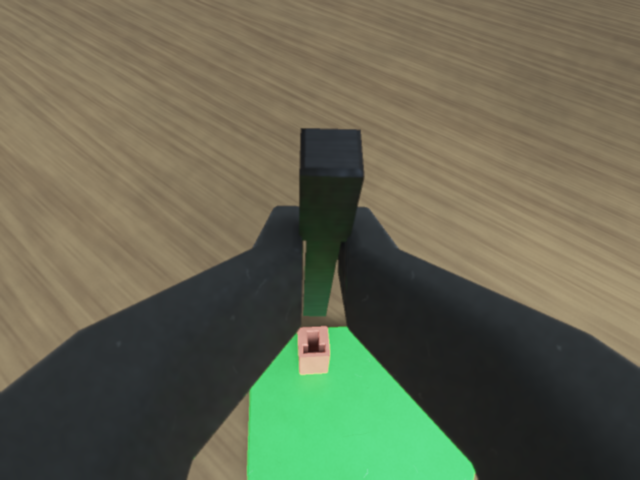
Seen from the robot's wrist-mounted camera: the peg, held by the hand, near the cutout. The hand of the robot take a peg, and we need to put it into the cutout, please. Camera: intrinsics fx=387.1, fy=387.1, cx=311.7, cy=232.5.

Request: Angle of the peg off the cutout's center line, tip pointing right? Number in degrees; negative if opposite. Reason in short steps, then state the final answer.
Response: Tip at (314, 305)
50 mm back along its center line: (322, 233)
If it were straight, that would be at (318, 212)
The difference has a component of 4.6 px right
At about 4.02 px/mm, that's 4.6 / 4.02 = 1.1 mm
Its top leans asin(1.1 / 50) = 1° that way, so its tip points left
Final answer: -1

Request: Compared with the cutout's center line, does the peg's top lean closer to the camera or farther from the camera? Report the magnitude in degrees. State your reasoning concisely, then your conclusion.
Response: If it were straight, the peg would be seen about 28° from end-on
It's seen about 20° from end-on
Its top leans 28 - 20 = 8° closer to the camera, so its tip points farther from the camera
Final answer: Closer, 8°

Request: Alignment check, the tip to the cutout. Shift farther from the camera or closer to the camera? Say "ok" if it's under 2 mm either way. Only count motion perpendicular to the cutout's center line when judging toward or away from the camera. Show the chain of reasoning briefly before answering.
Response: Tip at (314, 305), cutout at (313, 341)
Gap along the axis ≈ 29.4 mm
Pushed straight in, it lands at (313, 338)
Its miss has a component of 2.8 px farther from the camera
Scale that way ≈ 2.31 px/mm
Offset = 2.8 / 2.31 = 1.2 mm
Final answer: ok

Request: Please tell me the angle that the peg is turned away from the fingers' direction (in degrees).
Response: 51°

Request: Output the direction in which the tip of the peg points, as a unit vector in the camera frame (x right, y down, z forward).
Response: [-0.03, 0.51, 0.86]
